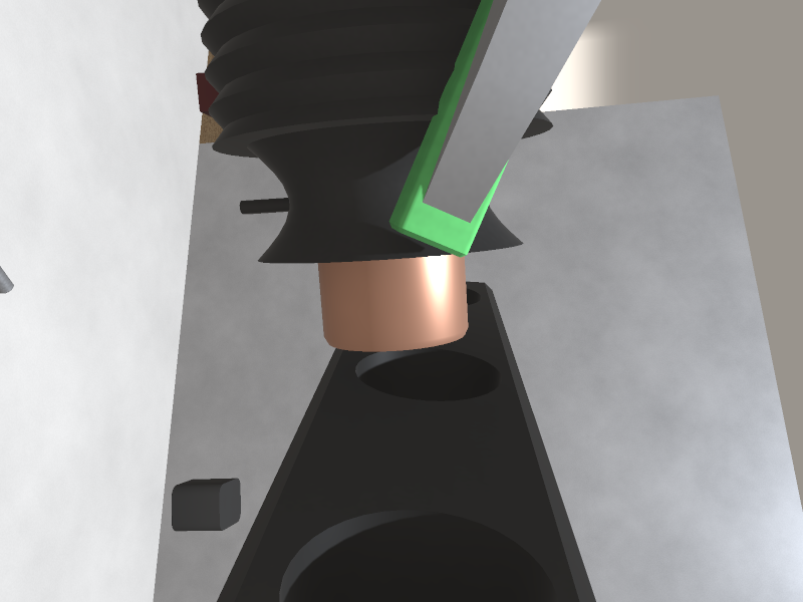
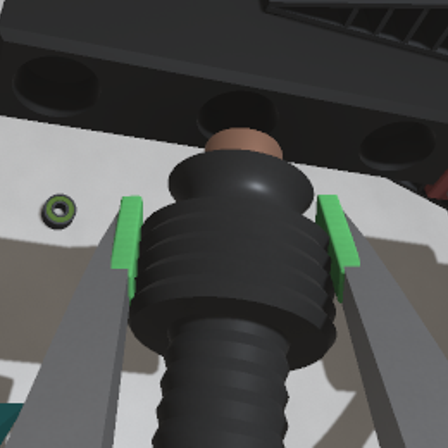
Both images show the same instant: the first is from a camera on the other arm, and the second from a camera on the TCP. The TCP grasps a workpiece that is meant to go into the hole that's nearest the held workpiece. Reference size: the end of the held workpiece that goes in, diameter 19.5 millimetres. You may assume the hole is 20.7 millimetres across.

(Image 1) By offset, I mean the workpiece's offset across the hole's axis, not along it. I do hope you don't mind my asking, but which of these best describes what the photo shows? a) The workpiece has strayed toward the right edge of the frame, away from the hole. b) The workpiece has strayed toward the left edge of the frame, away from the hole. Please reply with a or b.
b
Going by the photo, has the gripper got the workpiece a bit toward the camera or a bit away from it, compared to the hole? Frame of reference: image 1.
A bit toward the camera, 3 mm.
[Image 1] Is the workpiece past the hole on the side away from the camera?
No
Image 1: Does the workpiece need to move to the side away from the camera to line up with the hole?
Yes
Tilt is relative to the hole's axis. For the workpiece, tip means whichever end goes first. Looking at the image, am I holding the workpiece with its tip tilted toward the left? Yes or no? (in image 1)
No
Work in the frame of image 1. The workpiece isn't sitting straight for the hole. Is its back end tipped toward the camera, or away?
Away
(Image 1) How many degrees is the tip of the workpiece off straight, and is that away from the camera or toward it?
7°, toward the camera
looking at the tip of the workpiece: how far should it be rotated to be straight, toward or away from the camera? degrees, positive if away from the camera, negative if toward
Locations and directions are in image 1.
+7°
